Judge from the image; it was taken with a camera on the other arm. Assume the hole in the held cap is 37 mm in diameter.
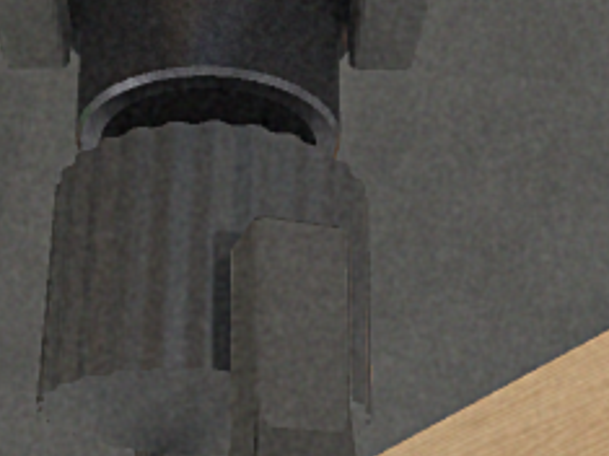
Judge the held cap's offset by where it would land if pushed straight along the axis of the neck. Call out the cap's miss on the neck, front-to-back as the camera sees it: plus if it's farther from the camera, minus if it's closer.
-2 mm
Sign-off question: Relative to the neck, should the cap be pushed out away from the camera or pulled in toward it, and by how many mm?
Out away from the camera, 2 mm
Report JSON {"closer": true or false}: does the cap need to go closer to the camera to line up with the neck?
{"closer": false}
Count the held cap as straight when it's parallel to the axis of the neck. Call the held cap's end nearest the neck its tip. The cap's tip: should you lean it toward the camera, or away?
toward
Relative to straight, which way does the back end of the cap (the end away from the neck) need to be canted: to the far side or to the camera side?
Far side
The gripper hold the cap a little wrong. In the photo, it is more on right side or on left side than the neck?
Right side
